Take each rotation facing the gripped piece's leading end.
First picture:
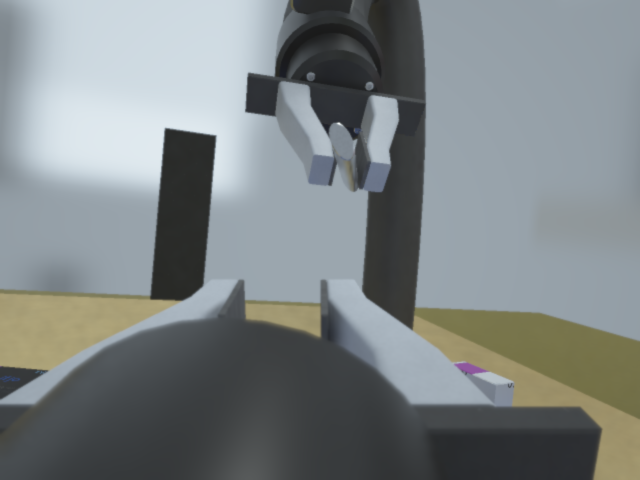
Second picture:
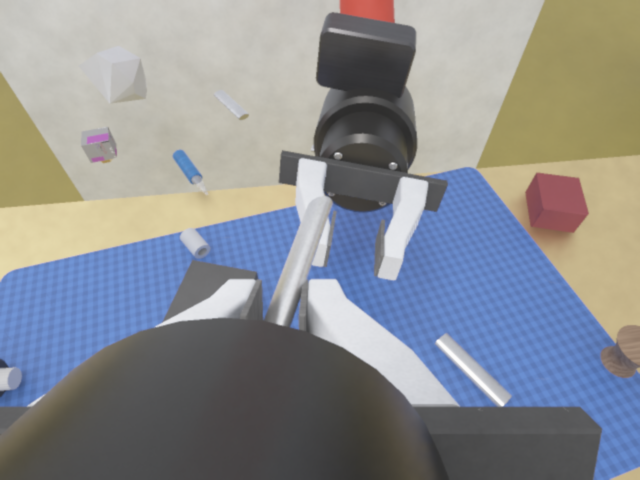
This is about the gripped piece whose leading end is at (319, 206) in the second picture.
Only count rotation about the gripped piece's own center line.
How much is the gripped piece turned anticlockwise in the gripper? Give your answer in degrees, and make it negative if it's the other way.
29
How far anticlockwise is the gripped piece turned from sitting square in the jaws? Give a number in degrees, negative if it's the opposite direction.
29
